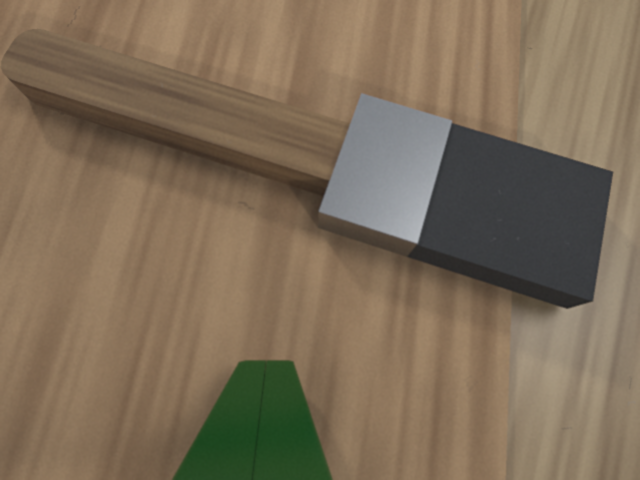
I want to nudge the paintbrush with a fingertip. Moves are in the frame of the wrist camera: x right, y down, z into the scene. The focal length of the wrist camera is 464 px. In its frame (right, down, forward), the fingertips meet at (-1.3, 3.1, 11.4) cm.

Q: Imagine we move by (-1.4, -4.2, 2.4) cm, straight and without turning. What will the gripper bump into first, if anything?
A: The table
